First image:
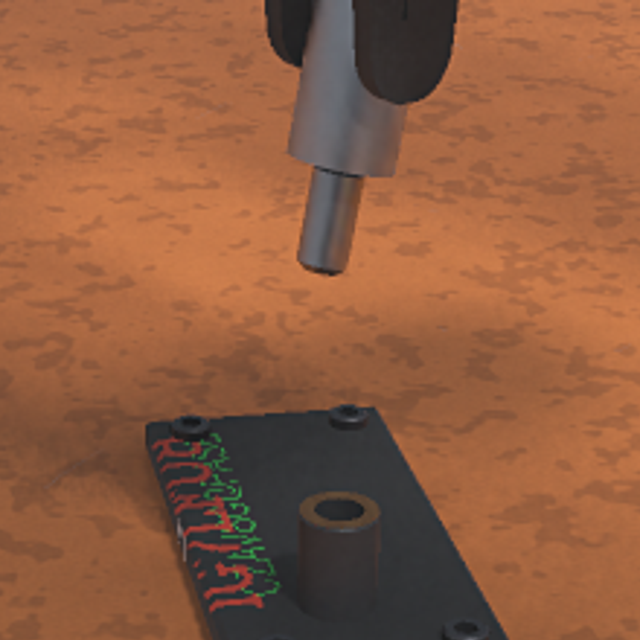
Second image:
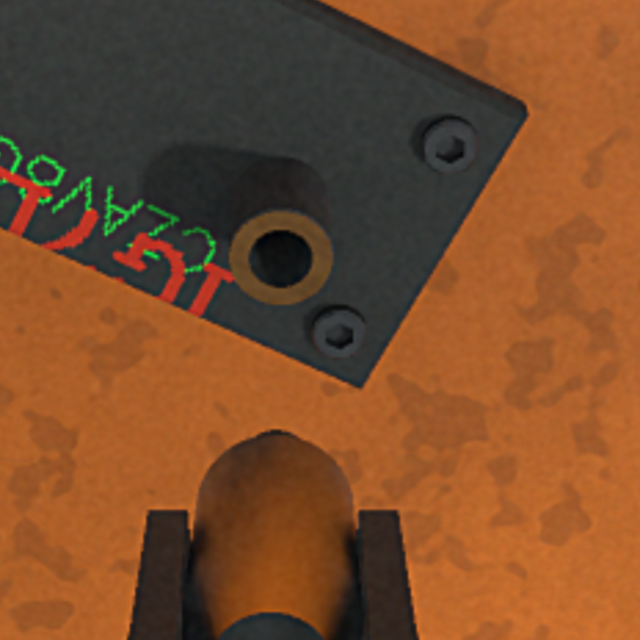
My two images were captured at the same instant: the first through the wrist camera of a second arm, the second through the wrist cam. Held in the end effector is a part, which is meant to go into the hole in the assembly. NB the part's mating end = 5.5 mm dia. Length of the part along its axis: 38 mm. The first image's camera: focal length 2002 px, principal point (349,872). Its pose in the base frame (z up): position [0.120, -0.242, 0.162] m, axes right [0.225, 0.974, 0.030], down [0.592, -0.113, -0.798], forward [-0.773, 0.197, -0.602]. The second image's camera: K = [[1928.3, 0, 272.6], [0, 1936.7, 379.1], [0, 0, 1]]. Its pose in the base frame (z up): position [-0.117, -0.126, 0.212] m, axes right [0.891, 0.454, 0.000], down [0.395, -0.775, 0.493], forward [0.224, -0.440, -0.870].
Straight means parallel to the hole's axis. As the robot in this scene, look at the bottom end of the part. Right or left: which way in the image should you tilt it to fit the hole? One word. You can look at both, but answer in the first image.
right

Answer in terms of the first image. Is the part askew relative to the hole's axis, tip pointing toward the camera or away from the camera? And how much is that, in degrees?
toward, 9°

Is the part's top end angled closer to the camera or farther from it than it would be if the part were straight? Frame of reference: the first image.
It's angled farther from the camera.

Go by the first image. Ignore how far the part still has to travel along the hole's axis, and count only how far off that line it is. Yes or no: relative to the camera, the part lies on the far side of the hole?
No

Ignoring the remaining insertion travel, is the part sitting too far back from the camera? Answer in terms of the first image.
No.
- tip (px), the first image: (320,270)
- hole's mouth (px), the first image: (339,510)
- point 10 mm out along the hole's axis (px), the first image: (342,428)
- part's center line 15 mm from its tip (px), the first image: (348,122)
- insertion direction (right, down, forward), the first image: [-0.03, 0.80, 0.60]
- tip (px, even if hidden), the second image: (276,460)
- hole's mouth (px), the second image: (280,258)
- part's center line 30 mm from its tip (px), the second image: (272,615)
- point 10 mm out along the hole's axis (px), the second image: (281,310)
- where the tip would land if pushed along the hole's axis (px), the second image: (275,291)
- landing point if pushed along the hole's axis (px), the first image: (314,516)
